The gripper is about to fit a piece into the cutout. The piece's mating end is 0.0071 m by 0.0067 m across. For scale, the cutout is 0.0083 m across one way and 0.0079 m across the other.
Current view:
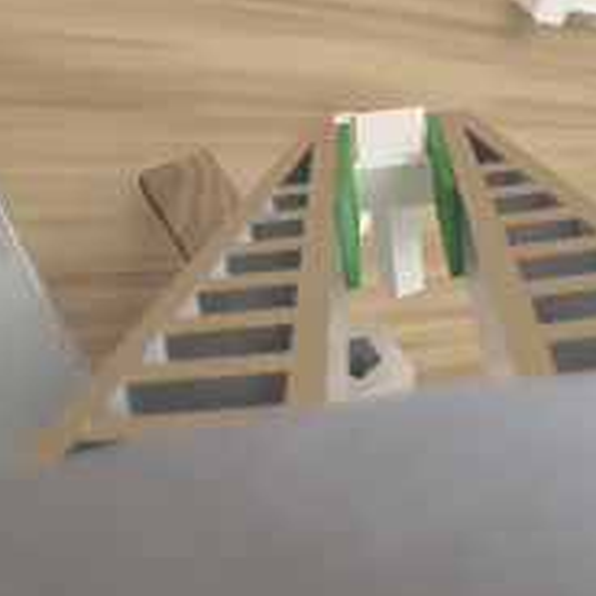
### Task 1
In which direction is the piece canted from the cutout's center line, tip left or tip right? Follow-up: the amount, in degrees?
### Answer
right, 7°
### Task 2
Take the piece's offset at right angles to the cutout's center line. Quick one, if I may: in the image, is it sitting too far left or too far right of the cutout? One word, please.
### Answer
right
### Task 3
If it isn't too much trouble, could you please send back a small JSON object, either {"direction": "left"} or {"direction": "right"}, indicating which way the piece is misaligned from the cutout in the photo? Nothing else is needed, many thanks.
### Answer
{"direction": "right"}
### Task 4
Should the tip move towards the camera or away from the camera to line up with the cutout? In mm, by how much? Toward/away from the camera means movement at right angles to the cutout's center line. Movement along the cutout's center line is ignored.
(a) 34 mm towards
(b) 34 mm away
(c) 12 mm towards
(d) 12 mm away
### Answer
c
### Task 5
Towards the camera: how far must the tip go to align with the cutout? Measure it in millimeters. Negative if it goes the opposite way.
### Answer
12
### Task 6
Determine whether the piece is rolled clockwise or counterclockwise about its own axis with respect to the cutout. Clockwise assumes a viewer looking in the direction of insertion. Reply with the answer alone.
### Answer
clockwise
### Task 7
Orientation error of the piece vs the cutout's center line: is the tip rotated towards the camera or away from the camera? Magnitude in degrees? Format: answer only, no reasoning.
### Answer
away, 5°
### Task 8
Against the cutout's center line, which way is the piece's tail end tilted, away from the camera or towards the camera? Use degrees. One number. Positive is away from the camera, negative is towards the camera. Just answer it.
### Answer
-5
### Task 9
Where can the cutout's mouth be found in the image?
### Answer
(354, 357)
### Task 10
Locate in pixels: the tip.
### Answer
(403, 281)
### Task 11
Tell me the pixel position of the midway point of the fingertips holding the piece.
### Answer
(390, 155)
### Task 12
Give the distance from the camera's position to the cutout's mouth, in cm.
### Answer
16.3 cm
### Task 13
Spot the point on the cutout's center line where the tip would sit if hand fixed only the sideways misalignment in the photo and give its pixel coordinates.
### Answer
(355, 338)
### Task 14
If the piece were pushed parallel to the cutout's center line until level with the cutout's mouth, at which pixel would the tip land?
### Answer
(401, 300)
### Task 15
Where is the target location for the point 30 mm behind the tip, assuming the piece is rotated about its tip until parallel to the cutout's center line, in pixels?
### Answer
(417, 137)
